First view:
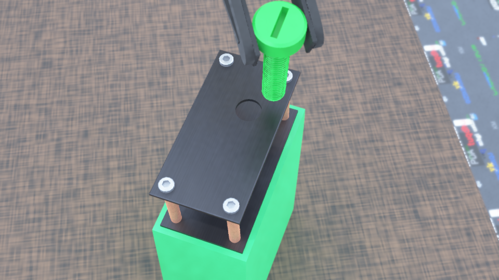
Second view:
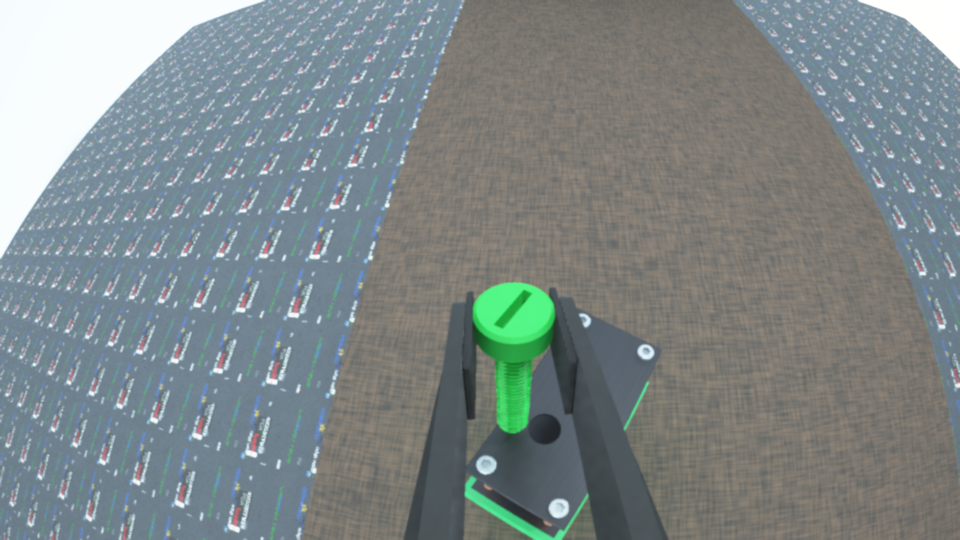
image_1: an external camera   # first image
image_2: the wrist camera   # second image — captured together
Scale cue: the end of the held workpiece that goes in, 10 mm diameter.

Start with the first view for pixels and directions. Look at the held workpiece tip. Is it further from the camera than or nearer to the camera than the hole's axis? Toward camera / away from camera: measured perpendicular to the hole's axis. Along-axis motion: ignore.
further
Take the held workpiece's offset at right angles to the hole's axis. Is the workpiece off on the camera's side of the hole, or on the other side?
the other side
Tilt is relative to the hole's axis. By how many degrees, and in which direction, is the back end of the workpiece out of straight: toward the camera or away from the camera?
8.5°, toward the camera
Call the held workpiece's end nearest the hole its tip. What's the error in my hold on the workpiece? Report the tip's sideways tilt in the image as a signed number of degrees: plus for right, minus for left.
-1.8°
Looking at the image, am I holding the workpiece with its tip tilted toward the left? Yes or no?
Yes
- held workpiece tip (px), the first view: (273, 91)
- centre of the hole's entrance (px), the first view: (248, 110)
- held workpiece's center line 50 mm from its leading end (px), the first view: (279, 26)
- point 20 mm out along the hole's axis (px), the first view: (247, 82)
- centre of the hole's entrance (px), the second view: (544, 428)
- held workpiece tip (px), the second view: (512, 420)
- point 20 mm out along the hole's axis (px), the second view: (549, 408)
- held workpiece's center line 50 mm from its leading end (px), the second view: (513, 316)
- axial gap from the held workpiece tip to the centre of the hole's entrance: 10.1 mm
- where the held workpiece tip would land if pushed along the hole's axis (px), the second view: (512, 429)
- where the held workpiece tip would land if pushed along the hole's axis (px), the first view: (273, 104)
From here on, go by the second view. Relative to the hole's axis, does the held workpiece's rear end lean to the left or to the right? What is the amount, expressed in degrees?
left, 1.1 deg
